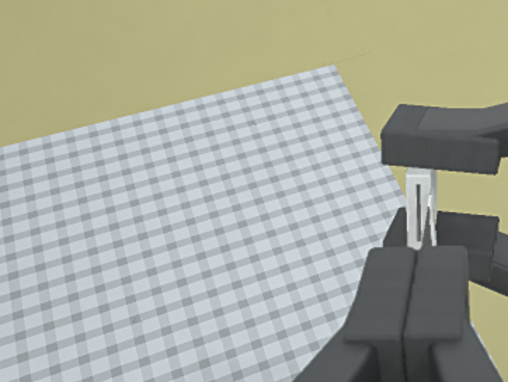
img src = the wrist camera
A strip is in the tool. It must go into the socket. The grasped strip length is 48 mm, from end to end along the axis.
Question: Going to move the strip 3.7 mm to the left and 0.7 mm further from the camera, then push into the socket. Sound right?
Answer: Not yet. Twist the strip 3° clockwise, as seen from its rear end. Then make that move, and guide it straight in.

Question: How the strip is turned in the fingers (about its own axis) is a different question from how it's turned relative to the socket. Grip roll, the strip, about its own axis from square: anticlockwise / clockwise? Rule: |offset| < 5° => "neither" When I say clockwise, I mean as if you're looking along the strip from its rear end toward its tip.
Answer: neither

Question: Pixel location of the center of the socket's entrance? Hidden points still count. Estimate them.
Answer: (418, 214)

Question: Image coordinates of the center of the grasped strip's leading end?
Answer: (433, 216)

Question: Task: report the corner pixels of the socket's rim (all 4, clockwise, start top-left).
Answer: (415, 184), (420, 185), (421, 242), (417, 242)

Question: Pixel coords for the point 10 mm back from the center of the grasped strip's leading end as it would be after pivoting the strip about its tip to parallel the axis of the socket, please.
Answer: (430, 235)

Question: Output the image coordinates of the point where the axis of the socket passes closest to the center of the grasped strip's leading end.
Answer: (418, 216)

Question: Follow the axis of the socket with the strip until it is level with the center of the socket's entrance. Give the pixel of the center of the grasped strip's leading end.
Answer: (433, 213)
